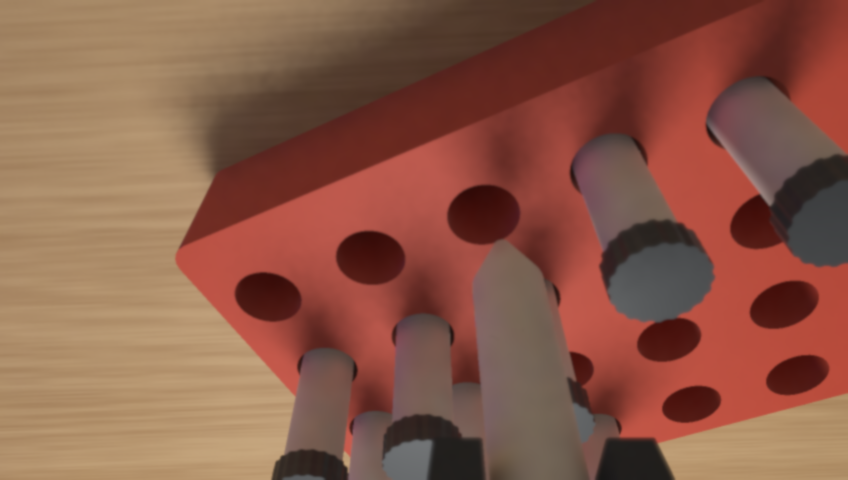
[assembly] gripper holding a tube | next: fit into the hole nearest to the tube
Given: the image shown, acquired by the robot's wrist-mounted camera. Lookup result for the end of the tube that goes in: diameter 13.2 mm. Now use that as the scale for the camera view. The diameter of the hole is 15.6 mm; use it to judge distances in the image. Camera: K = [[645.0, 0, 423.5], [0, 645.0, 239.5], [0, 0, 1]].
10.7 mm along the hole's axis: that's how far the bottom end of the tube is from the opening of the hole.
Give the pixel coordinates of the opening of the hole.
[483, 215]
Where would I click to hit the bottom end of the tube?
[501, 246]
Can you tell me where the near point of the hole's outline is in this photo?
[478, 184]
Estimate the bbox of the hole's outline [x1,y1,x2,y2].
[446, 184, 520, 244]
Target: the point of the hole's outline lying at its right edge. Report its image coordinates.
[520, 210]
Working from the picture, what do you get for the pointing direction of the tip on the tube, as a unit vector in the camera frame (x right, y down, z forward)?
[0.00, -0.60, 0.80]
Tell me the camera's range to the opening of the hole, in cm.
13.7 cm
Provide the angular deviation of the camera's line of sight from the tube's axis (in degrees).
38°
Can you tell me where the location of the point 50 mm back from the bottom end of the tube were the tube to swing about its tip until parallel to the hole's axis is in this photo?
[537, 468]
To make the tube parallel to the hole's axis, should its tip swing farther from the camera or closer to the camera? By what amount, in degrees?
0°
